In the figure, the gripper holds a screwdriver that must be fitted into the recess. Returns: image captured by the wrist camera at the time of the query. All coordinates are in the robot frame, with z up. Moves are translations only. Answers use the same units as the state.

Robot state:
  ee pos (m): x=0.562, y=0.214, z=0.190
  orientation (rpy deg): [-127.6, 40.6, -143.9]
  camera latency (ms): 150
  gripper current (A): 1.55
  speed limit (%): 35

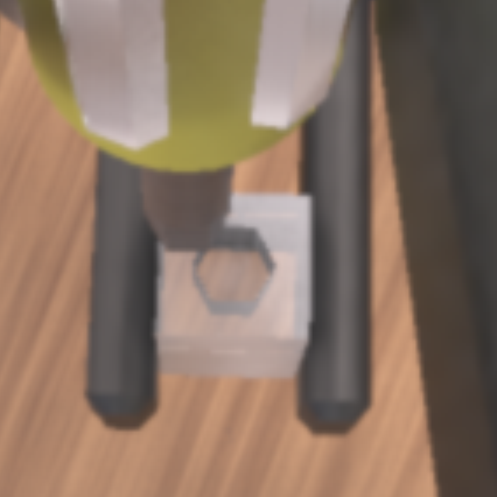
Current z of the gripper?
0.190 m

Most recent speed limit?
35%

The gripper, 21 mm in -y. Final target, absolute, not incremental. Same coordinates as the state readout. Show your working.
Now at x=0.562, y=0.214, z=0.190
Move by x=0.000, y=-0.021, z=0.000
x: 0.562 + 0.000 = 0.562
y: 0.214 - 0.021 = 0.193
z: 0.190 + 0.000 = 0.190
Answer: x=0.562, y=0.193, z=0.190
